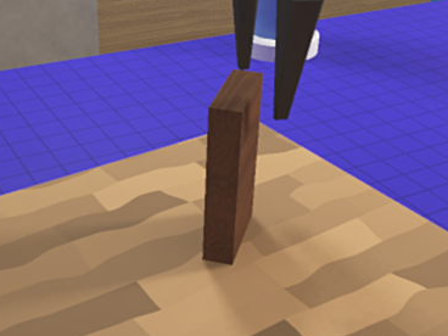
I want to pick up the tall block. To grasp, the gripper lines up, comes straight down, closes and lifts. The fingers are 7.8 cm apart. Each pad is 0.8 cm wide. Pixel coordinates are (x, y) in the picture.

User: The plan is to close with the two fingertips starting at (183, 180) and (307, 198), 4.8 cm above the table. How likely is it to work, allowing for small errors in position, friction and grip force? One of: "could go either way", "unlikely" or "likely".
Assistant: likely
